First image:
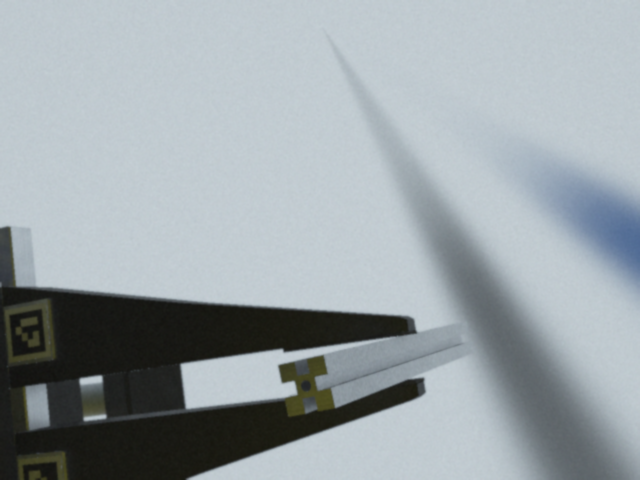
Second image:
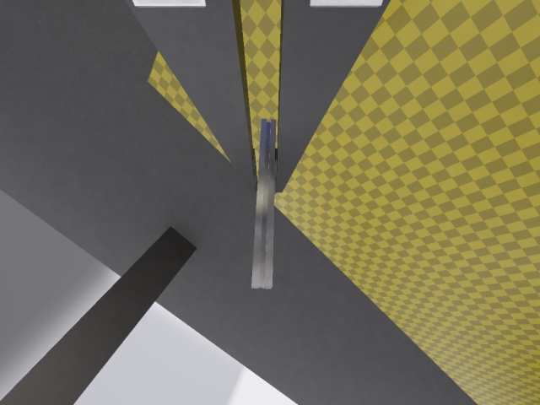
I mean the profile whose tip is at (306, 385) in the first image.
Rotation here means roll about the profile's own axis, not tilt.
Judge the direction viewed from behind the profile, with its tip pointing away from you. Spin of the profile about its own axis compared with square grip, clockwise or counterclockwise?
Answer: clockwise
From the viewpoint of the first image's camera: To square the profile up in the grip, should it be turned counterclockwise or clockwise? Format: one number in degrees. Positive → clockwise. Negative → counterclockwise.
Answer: 4
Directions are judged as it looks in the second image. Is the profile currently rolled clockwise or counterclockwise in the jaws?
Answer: clockwise
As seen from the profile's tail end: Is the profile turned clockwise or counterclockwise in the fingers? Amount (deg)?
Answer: clockwise, 4°
